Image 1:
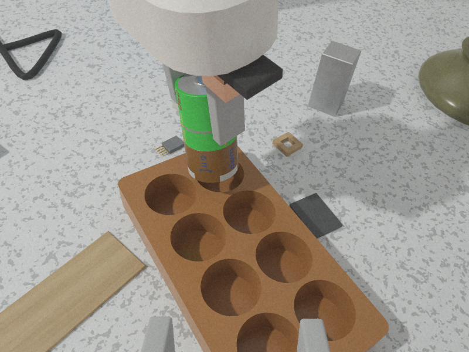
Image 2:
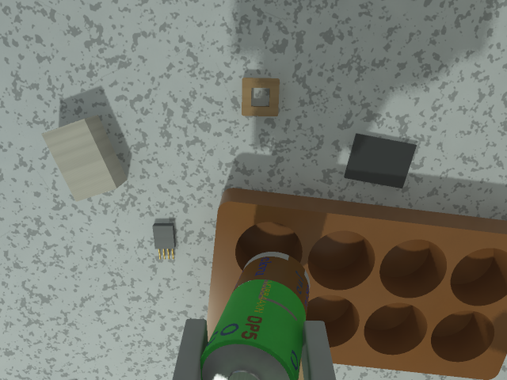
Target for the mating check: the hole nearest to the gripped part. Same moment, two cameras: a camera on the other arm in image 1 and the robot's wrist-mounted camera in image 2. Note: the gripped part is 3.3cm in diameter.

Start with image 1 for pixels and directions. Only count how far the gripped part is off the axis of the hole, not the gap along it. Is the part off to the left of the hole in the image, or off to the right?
It's off to the left.

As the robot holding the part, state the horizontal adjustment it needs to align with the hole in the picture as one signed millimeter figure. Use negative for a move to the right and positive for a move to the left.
-4.4 mm

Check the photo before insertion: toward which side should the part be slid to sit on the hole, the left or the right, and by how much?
The right, 4.4 mm

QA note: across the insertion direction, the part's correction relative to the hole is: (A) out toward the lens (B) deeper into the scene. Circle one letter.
B

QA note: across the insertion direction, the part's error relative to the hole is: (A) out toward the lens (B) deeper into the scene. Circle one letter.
A

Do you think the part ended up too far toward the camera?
Yes

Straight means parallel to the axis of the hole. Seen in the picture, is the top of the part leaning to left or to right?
left

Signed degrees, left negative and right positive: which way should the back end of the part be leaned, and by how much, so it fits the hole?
+7°

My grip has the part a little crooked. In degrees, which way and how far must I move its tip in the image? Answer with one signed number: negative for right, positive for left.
7°

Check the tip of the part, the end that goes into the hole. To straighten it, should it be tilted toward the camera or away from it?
Away from it

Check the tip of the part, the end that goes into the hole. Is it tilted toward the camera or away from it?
Toward the camera
